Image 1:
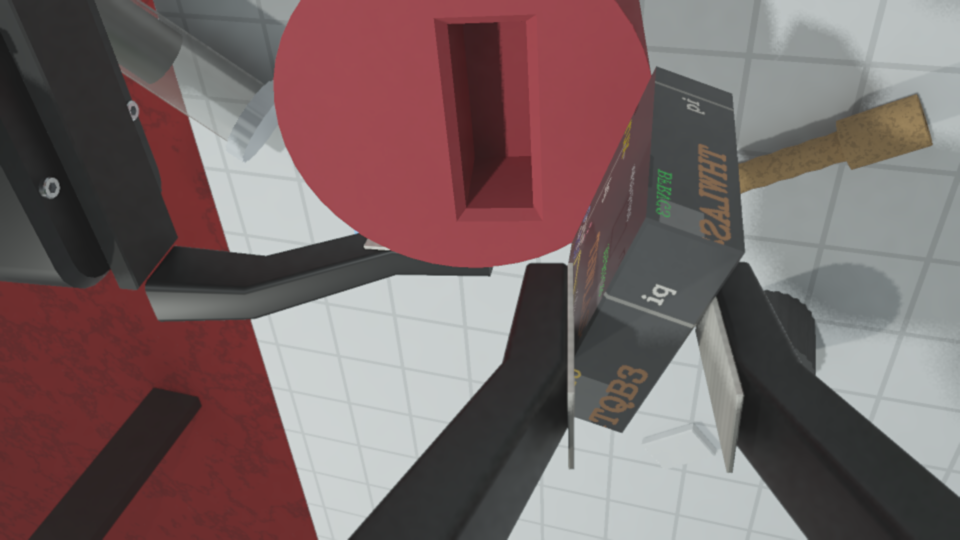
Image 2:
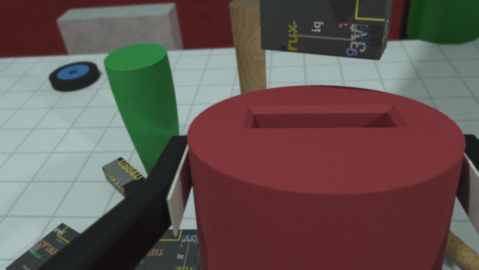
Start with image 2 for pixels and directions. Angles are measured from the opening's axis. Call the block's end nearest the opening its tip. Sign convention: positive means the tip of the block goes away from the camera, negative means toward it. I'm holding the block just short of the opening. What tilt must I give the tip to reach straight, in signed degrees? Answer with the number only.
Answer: -6.1
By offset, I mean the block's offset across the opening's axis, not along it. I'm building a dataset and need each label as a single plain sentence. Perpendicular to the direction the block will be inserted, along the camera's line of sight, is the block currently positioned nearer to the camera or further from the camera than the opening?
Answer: It is positioned further from the camera.
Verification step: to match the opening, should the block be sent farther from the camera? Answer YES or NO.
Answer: NO
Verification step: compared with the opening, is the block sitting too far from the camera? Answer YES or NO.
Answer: YES
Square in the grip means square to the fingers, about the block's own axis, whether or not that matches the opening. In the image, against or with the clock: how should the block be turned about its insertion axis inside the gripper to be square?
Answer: against the clock
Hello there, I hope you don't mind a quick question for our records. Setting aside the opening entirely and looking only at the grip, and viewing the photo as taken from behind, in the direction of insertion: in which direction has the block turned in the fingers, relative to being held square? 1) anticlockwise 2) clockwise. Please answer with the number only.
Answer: 2
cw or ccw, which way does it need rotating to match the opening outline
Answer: ccw
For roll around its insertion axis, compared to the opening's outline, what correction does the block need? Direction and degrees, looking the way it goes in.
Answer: Counterclockwise 20.3°
